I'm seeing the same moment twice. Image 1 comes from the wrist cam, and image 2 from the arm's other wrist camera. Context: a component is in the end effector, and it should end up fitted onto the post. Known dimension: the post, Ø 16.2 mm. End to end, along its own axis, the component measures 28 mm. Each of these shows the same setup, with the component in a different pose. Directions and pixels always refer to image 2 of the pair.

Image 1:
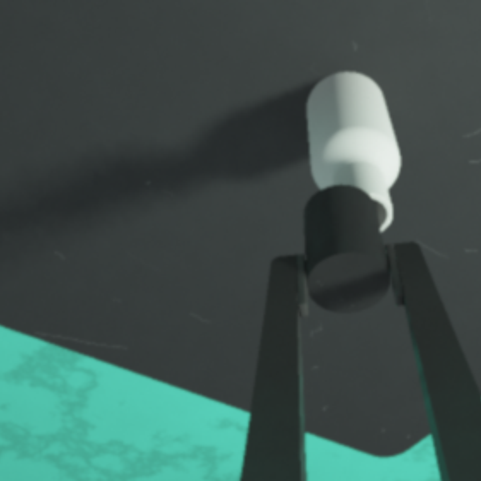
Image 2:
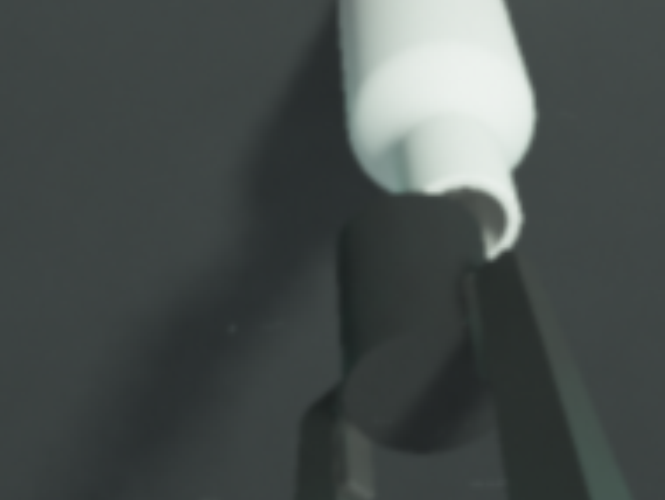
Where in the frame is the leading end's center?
[410, 251]

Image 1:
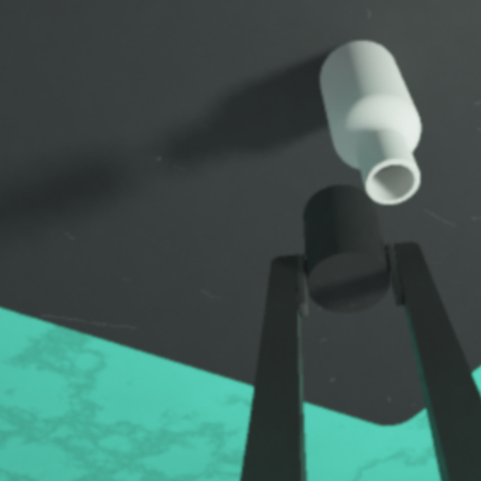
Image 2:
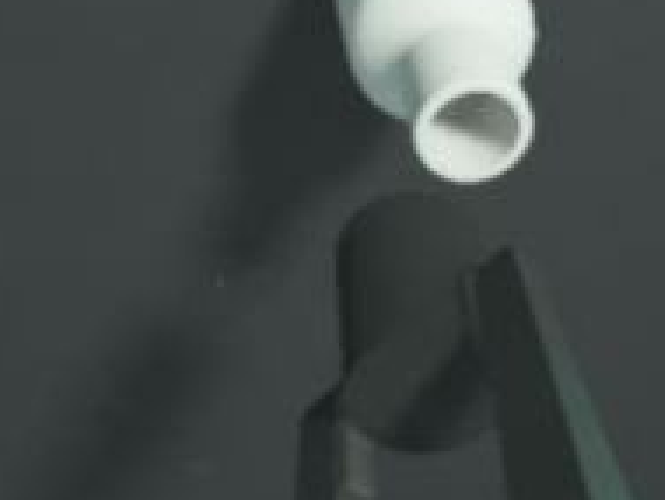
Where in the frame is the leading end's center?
[410, 251]

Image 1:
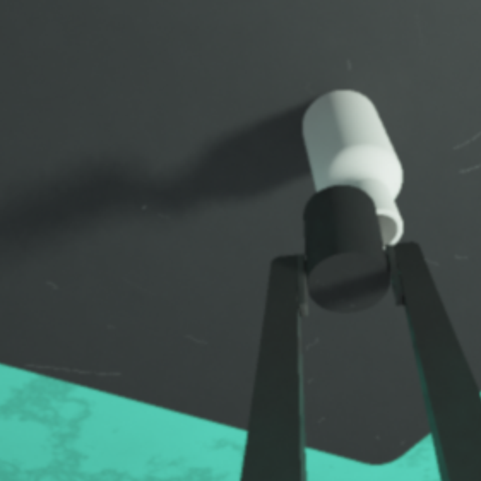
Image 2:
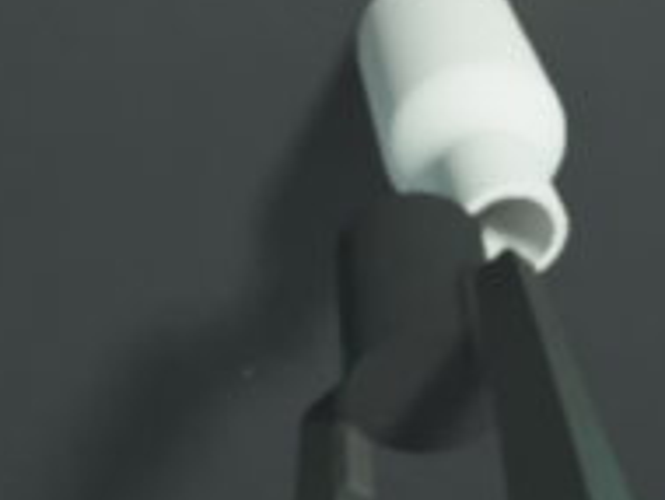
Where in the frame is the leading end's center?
[410, 251]

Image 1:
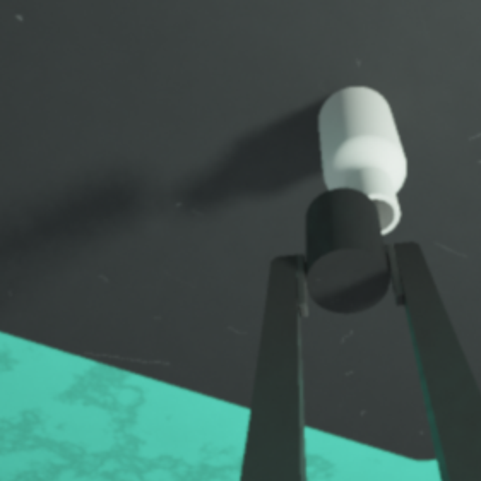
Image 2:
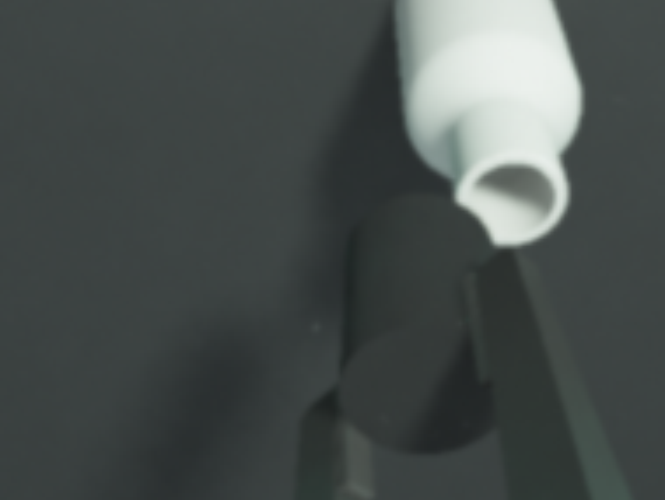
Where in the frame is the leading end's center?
[420, 255]

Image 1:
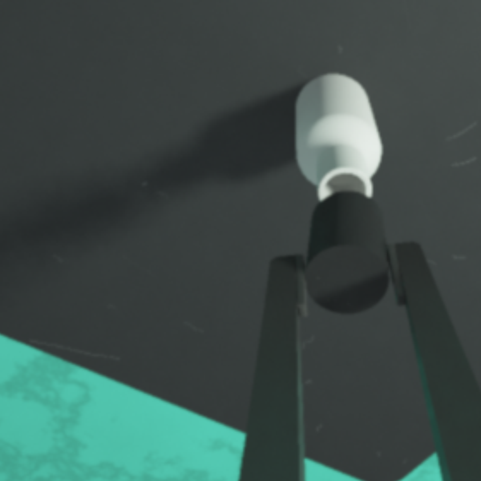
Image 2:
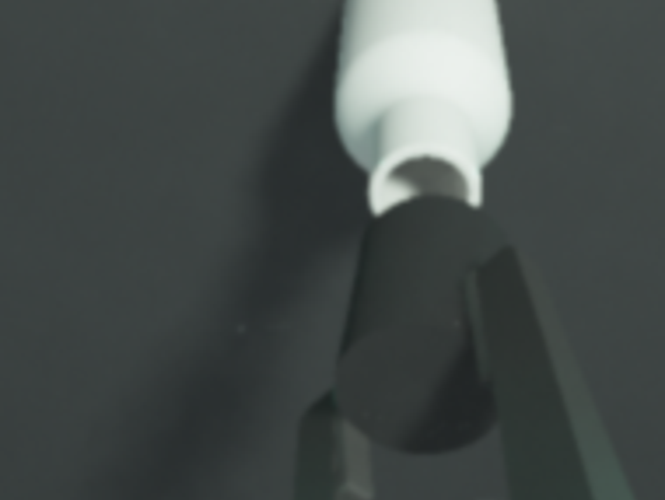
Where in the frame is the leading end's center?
[435, 256]

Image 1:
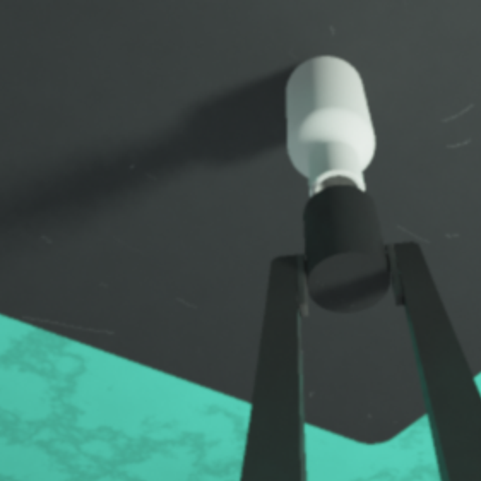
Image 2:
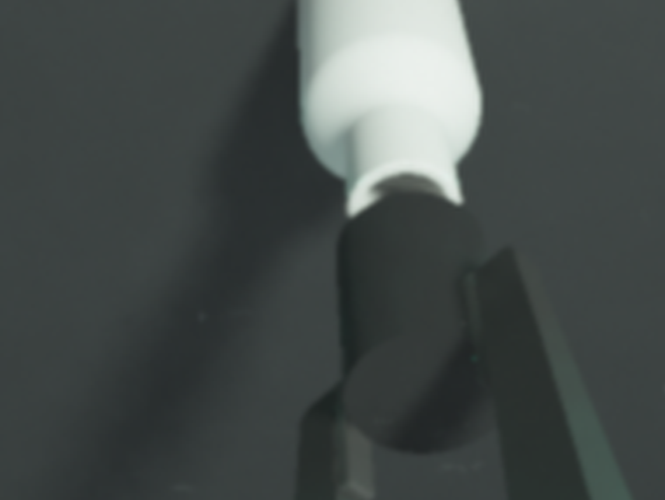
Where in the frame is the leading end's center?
[410, 251]
